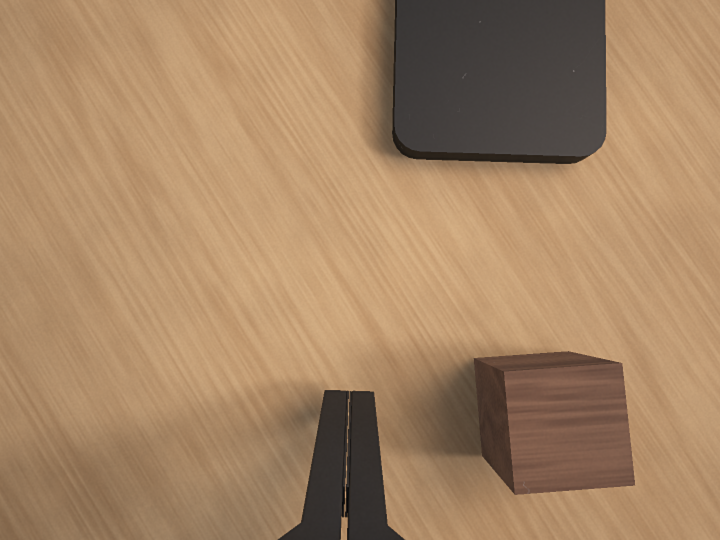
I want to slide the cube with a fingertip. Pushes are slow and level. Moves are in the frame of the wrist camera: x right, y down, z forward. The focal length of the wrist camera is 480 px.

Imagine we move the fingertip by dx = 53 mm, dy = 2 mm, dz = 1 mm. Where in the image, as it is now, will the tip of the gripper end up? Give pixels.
(511, 409)

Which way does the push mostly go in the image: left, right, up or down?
right

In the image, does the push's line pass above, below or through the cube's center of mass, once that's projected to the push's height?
Through it

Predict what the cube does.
It slides along with almost no turn.

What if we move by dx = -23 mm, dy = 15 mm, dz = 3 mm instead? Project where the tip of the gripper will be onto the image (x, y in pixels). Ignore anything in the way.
(279, 446)
